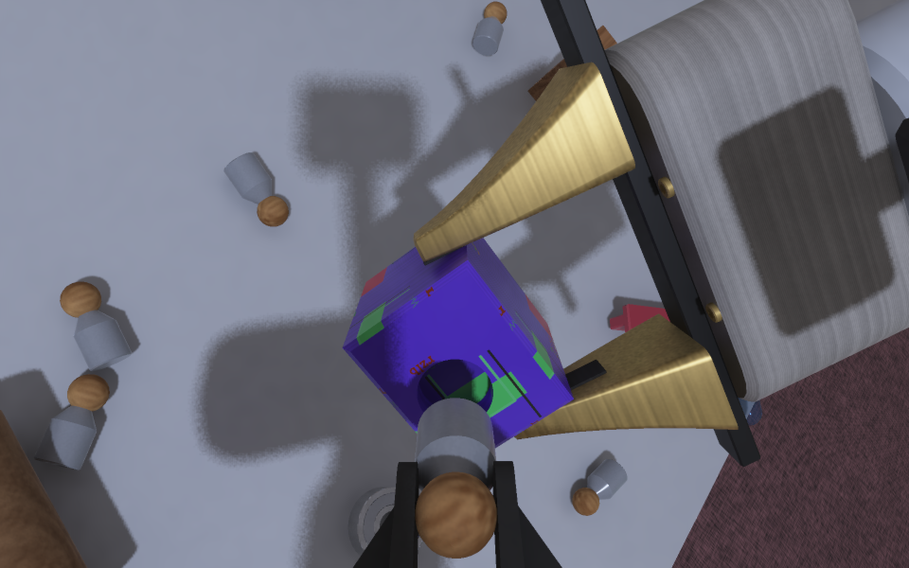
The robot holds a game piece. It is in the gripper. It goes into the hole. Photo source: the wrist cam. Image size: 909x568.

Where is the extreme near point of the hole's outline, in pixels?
(454, 359)
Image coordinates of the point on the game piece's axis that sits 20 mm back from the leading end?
(455, 490)
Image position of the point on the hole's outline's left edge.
(416, 394)
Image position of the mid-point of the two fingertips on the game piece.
(455, 466)
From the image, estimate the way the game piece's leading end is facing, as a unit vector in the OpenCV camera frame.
[0.00, -0.34, 0.94]
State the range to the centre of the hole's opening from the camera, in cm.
16.3 cm
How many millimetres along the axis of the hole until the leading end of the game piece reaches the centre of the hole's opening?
23.7 mm
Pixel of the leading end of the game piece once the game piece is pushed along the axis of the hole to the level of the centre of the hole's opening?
(454, 376)
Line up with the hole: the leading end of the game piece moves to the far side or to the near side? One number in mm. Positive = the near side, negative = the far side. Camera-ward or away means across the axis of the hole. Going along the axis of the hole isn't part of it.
-4.6
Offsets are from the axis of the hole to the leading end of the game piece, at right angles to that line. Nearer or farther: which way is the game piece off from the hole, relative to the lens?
Nearer
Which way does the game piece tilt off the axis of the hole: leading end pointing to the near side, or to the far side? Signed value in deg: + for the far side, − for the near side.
0
